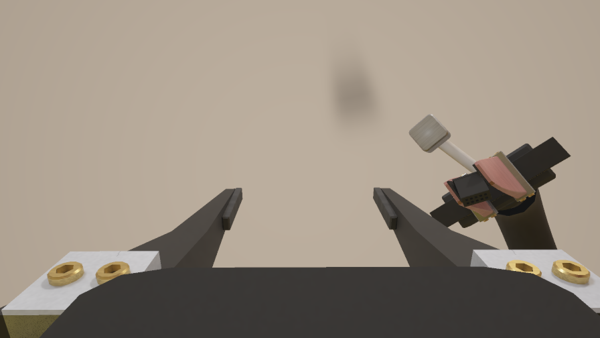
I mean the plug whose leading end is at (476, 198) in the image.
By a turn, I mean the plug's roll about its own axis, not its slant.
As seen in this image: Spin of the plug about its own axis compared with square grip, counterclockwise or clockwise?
Clockwise

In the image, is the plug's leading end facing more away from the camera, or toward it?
Toward
